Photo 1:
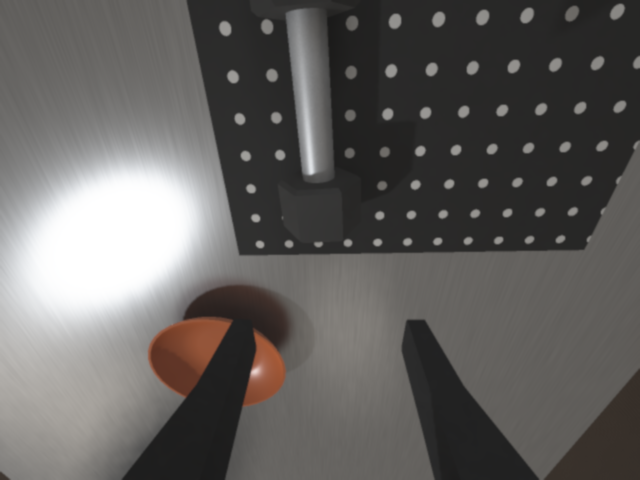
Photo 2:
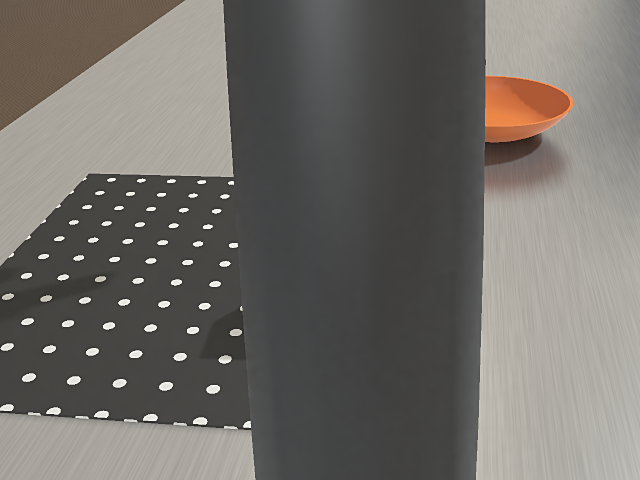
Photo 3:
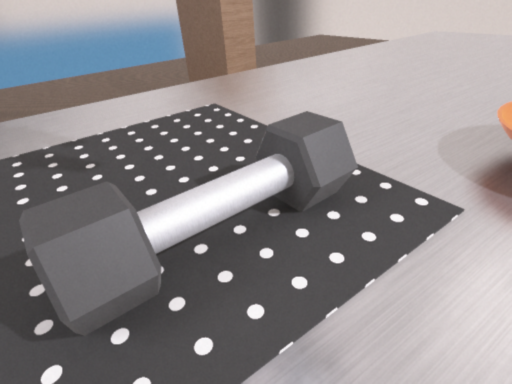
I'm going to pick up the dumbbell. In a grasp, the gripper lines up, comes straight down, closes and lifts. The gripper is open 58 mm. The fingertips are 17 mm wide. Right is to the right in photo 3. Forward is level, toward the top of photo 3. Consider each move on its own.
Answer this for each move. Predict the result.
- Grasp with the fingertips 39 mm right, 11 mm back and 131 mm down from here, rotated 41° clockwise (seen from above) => It slips out of the fingers as they lift.
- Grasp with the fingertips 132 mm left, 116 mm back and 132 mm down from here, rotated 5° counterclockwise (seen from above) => The fingers miss it, and close on air.
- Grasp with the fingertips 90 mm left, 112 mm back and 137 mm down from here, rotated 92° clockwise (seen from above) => It slips out of the fingers as they lift.
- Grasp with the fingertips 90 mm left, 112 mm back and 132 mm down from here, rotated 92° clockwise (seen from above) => It slips out of the fingers as they lift.
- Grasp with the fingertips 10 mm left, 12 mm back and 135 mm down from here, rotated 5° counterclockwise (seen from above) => A finger hits the dumbbell on the way in.
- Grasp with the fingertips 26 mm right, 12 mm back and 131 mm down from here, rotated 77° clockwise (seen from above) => A finger hits the dumbbell on the way in.
